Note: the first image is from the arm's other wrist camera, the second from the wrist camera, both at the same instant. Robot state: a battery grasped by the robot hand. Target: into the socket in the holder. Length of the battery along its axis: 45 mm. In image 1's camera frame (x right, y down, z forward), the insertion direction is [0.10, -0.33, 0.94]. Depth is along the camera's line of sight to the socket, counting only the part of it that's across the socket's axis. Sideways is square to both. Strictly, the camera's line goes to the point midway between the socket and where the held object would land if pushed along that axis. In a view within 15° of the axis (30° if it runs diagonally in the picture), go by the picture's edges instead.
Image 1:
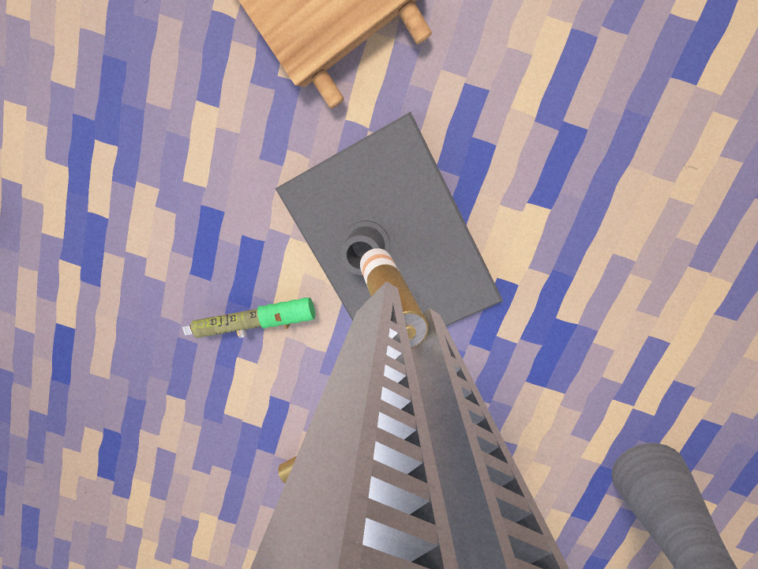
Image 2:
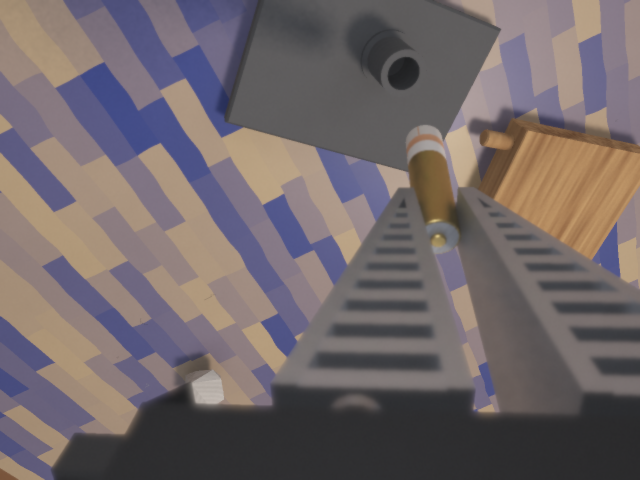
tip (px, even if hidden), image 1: x=376, y=263
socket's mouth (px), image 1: x=360, y=255
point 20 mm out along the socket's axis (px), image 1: x=352, y=271
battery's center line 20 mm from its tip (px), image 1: x=388, y=289
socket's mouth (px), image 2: x=403, y=73
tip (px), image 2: x=423, y=140
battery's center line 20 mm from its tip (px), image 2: x=429, y=179
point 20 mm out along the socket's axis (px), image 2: x=425, y=94
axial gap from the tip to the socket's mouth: 29.3 mm
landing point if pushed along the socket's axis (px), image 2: x=392, y=104
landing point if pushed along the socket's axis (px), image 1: x=384, y=241
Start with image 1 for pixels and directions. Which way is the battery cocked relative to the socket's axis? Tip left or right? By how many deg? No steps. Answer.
16.8° left
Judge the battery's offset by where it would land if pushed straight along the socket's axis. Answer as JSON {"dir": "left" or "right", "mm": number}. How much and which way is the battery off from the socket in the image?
{"dir": "right", "mm": 6.0}
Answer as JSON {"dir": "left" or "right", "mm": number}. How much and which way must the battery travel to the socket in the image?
{"dir": "left", "mm": 6.0}
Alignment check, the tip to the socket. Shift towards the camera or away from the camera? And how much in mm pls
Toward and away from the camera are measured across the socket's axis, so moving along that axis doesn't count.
8.9 mm away
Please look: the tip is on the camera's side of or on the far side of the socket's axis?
camera's side
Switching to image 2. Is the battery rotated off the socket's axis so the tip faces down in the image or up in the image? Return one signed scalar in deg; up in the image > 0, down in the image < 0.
+6.1
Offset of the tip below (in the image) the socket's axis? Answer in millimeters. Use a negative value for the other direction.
+10.2
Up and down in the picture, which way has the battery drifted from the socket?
Down
